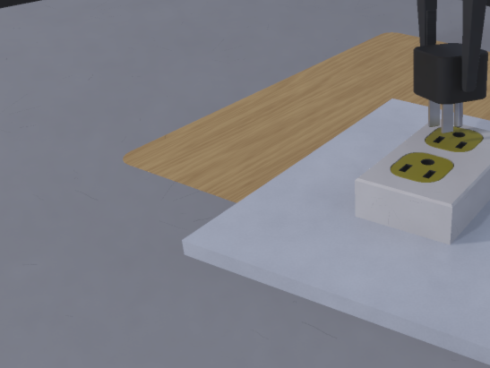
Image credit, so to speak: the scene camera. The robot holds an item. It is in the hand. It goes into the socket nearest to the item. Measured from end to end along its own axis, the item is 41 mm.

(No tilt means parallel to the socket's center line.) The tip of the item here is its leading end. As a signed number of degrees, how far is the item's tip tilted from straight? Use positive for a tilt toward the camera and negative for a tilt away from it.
+7.2°
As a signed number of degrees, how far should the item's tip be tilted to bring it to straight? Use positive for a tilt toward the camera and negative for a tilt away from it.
-7.2°
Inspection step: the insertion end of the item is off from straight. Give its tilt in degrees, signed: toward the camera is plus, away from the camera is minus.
7.2°
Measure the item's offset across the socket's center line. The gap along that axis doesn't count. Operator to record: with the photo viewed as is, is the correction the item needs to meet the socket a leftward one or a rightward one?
Rightward
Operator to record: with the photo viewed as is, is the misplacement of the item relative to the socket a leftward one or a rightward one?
Leftward
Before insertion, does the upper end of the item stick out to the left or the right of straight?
left
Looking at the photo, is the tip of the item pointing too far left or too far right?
It's pointing too far right.
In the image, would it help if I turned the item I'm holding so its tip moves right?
No
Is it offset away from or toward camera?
Away
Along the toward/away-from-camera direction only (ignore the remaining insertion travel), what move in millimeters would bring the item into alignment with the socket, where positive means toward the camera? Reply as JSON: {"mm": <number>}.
{"mm": 3.6}
